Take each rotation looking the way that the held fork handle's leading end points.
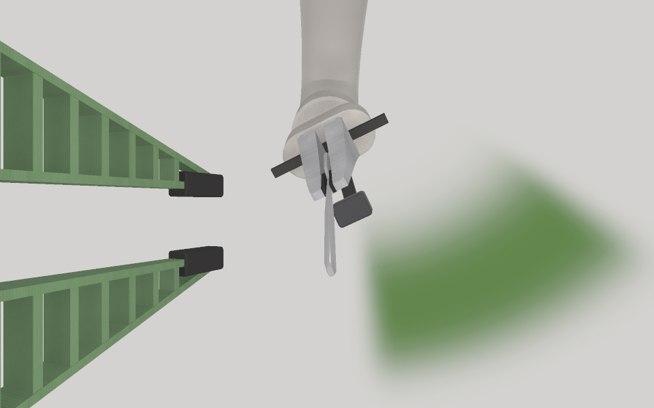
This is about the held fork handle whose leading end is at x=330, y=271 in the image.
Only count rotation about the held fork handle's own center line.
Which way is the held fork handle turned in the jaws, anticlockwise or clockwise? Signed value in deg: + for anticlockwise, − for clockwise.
+12
